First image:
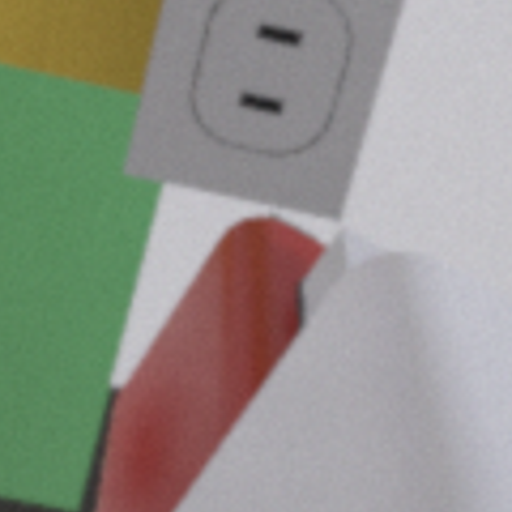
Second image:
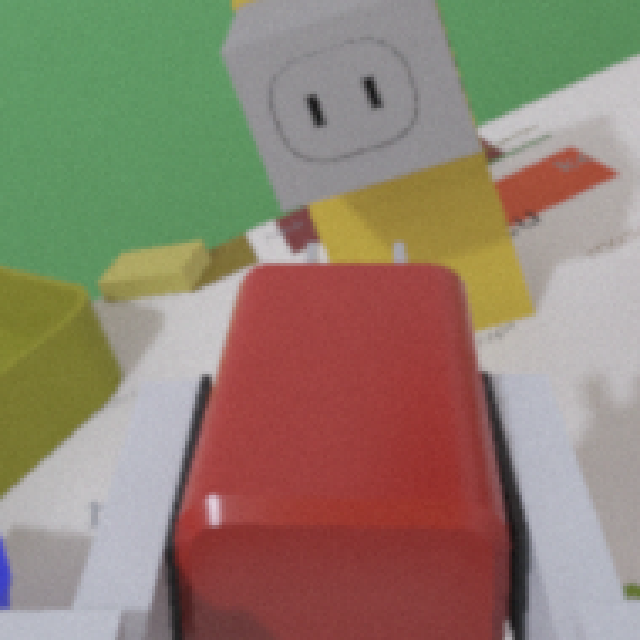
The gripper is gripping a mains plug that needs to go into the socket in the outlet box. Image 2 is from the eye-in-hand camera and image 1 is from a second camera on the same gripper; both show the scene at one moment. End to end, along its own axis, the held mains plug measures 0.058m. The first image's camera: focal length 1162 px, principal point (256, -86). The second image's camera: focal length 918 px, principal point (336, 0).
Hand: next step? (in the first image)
Swing the mains plug's back end 3 degrees further from the camera, pivoting on its tip. Turn it 18 degrees anticlockwise, as seen from its back end. Move the mains plug 2 mm to the right. Then push it straight in.
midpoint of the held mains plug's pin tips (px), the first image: (262, 270)
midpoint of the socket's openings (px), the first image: (270, 69)
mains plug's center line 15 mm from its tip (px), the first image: (265, 342)
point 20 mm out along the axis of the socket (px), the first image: (272, 119)
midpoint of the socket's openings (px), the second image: (344, 101)
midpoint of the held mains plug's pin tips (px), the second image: (356, 260)
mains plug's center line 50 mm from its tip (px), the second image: (344, 541)
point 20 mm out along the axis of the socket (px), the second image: (345, 139)
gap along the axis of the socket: 62 mm
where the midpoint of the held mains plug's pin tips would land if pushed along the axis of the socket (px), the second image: (349, 108)
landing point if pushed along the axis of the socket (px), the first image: (259, 70)
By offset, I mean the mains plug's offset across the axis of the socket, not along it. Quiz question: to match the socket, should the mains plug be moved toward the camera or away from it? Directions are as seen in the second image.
Toward it
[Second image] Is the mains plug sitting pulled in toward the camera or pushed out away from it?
Pushed out away from the camera, 2 mm.
